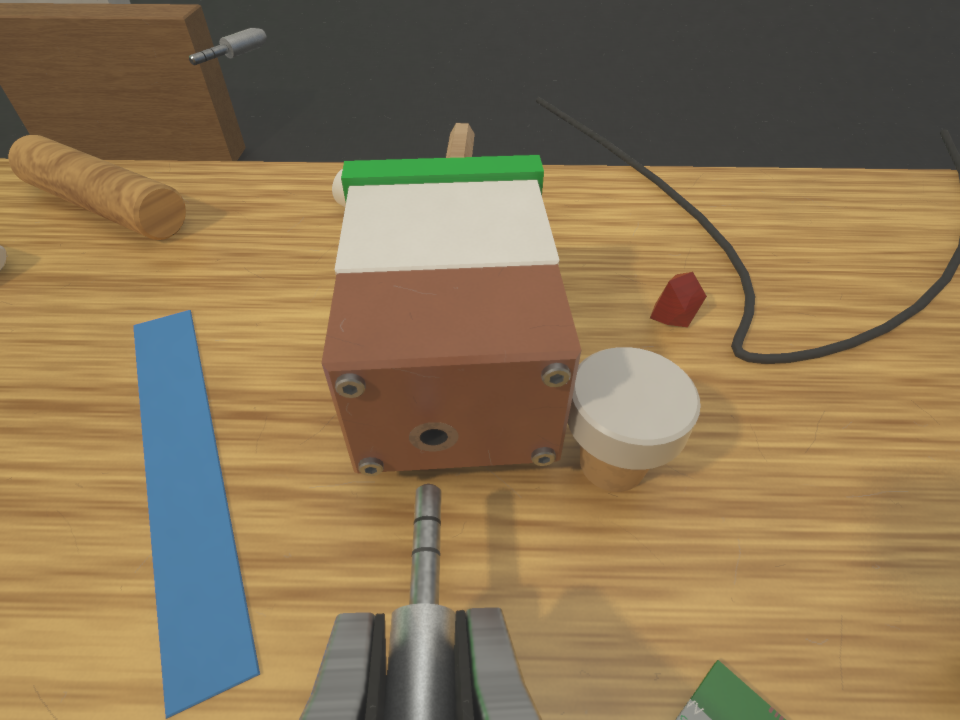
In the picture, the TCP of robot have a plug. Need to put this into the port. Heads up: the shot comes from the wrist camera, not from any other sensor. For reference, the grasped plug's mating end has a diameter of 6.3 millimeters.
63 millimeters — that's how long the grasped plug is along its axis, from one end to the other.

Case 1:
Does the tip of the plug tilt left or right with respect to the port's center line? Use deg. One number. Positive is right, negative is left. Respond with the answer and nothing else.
2
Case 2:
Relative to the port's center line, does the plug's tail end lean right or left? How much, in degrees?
Left, 2°
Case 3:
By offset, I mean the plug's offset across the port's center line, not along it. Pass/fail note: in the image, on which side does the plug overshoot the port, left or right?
Left
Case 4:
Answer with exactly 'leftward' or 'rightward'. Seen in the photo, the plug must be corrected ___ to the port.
rightward
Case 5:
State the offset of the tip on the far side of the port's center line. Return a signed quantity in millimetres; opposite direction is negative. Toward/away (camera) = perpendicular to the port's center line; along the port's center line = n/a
6
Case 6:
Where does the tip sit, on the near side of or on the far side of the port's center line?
Far side
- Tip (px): (428, 488)
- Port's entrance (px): (433, 437)
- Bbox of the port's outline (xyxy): [419, 428, 447, 445]
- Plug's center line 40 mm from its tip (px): (421, 668)
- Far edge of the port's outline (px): (433, 445)
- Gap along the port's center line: 11 mm
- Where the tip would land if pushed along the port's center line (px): (428, 450)
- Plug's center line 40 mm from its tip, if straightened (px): (430, 668)
